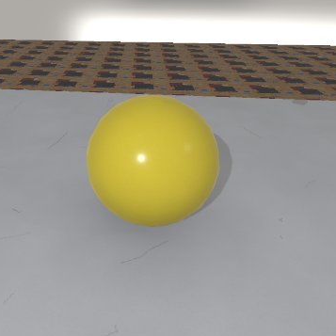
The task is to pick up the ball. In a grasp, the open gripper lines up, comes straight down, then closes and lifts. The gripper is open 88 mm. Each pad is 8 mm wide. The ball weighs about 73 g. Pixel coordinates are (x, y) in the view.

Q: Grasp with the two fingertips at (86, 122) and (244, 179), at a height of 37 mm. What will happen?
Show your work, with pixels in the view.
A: Way in: clear.
The fingers overlap it by 24 mm from their tips.
Width at the pads: 59 mm
Once gripped, the pads press on it about 10° from head-on.
Weight: about 73 g
Center of mass: (150, 160), 1 mm horizontally from the middle of where it's gripped
The pads can hold that.
Answer: It's held firmly, and lifts cleanly.
